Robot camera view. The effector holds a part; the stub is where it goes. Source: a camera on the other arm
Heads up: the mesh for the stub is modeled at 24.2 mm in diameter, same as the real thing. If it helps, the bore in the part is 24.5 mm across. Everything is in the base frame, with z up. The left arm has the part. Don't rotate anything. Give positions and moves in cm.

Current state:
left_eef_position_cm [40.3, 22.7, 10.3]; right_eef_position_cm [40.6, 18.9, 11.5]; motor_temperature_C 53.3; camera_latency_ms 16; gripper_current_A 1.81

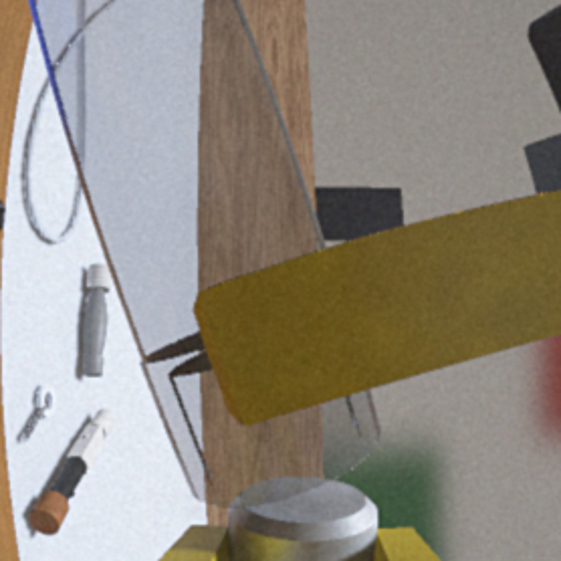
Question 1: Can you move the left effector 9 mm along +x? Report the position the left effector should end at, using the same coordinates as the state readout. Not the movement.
[41.2, 22.7, 10.3]
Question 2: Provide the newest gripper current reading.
1.81 A
